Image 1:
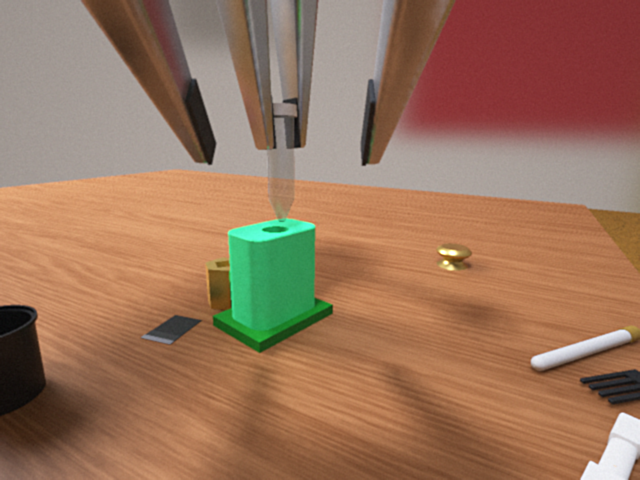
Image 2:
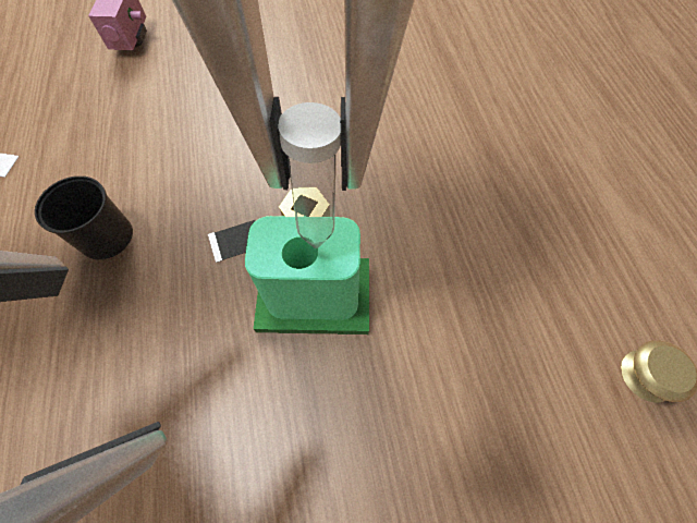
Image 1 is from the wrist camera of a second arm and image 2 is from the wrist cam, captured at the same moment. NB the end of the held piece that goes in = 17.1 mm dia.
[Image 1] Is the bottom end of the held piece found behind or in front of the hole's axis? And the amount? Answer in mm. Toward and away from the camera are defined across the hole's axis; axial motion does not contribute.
Behind, 7.5 mm
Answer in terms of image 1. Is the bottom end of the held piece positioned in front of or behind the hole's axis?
Behind
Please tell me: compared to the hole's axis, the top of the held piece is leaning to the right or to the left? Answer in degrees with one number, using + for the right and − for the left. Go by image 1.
0
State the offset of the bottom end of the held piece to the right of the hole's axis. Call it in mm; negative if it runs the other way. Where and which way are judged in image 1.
4.2
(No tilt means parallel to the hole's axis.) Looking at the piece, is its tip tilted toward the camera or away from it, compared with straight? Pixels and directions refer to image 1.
toward
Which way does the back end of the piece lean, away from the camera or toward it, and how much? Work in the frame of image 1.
Away from the camera, 4 degrees.
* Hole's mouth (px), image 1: [275, 229]
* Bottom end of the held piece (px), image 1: [281, 221]
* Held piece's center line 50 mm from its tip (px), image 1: [280, 144]
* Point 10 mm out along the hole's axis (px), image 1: [275, 214]
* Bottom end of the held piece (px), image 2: [316, 244]
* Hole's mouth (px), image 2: [299, 252]
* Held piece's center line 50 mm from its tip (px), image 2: [312, 174]
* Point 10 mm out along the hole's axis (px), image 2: [297, 242]
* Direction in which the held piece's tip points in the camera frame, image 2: [-0.05, 0.47, 0.88]
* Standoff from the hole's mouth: 3.5 mm
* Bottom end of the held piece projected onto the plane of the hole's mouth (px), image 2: [316, 247]
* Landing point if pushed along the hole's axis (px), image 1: [281, 226]
